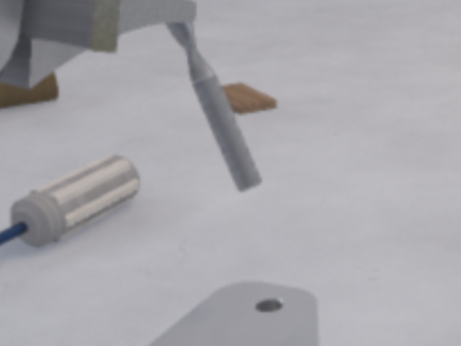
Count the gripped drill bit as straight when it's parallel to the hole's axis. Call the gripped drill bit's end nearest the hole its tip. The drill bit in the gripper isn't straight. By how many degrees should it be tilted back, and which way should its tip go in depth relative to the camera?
19°, tip away from the camera

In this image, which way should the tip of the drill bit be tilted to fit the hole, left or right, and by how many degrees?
Left, 19 degrees

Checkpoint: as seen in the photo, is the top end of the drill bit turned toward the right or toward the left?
left

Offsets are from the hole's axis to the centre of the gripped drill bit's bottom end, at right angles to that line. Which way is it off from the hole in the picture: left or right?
Left

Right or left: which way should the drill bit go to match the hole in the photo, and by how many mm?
Right, 2 mm

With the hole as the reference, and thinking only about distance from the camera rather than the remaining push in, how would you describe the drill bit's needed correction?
Closer to the camera
